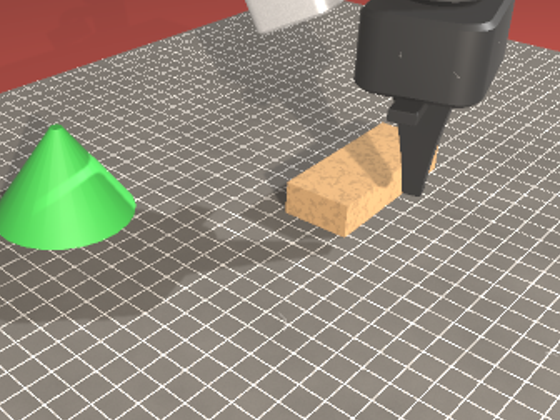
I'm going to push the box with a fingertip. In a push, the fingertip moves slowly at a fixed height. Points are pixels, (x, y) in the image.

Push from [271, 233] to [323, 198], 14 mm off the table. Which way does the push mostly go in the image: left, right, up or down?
right

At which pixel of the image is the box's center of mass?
[365, 175]

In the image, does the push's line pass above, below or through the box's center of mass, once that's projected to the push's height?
Through it

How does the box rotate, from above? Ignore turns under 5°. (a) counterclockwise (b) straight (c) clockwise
b
